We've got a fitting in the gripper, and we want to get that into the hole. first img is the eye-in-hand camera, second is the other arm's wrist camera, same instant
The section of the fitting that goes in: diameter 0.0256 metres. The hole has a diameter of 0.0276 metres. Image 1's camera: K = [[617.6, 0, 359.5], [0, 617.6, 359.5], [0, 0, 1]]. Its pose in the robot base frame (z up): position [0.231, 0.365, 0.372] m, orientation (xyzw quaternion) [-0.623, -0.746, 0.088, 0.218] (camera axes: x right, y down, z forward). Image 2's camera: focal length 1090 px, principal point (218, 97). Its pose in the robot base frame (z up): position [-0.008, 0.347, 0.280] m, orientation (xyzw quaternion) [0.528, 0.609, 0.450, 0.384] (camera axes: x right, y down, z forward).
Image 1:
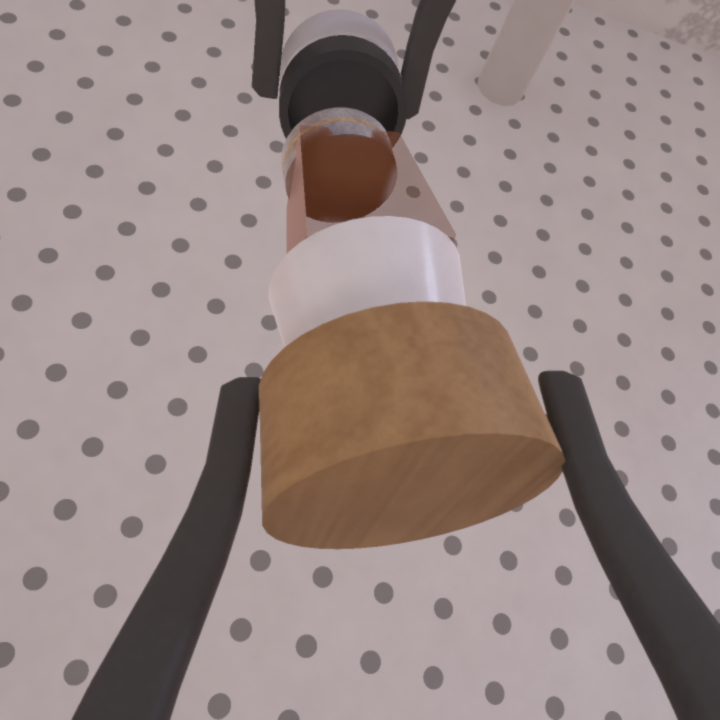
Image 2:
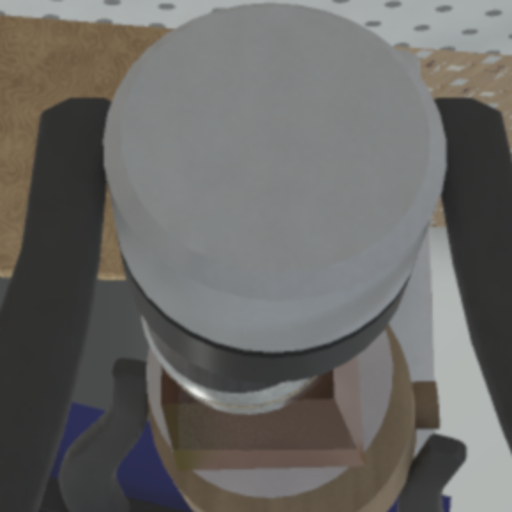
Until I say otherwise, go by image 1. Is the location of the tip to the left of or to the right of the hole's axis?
Left
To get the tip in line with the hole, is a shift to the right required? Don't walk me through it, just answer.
Yes
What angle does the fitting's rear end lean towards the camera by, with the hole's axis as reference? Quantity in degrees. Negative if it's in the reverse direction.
-8
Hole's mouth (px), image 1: (343, 115)
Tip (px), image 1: (335, 153)
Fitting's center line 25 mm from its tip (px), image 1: (353, 231)
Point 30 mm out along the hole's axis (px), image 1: (350, 187)
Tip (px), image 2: (239, 293)
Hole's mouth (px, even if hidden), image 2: (265, 240)
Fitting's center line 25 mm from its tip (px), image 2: (258, 343)
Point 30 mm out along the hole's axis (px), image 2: (257, 337)
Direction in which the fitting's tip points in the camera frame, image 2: [-0.13, -0.44, -0.89]
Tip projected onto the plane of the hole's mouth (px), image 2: (242, 236)
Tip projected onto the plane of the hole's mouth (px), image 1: (332, 115)
